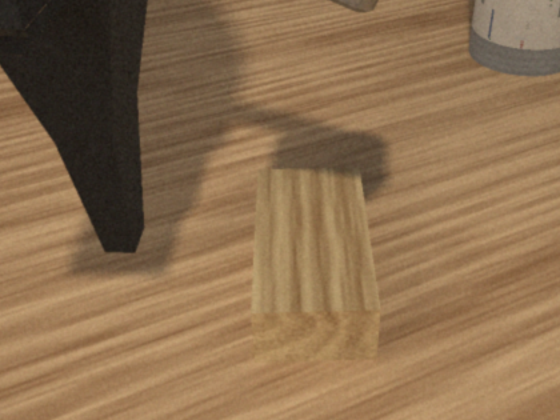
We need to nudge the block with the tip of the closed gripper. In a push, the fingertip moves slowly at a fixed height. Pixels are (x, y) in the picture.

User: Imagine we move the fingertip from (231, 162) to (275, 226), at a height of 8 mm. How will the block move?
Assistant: It slides along with almost no turn.
